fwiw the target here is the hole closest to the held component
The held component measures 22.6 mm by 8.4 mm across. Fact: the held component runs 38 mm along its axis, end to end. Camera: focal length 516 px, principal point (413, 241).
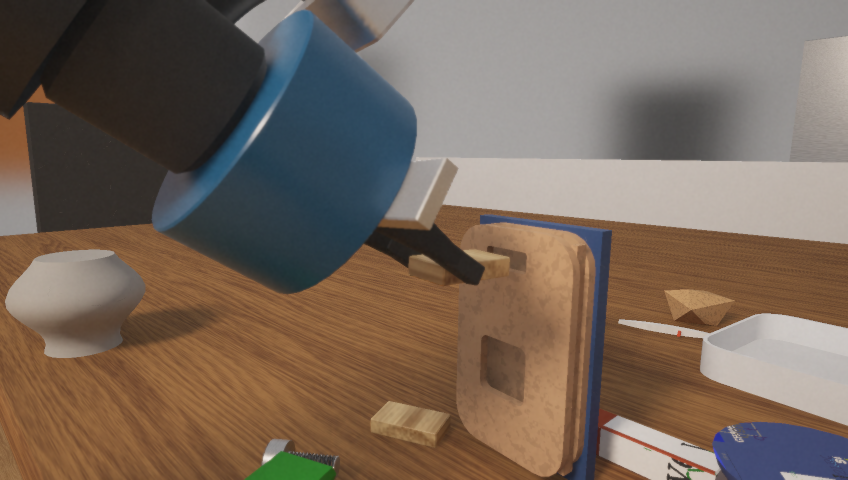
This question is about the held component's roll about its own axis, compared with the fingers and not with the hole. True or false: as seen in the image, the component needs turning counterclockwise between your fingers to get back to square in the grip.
True

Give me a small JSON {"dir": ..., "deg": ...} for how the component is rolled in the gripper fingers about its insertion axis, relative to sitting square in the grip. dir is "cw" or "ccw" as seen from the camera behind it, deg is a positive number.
{"dir": "cw", "deg": 4.9}

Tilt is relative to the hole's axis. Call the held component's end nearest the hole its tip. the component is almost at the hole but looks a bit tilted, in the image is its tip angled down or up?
its tip is angled down.

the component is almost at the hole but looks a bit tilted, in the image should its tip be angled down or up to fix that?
its tip should be angled up.
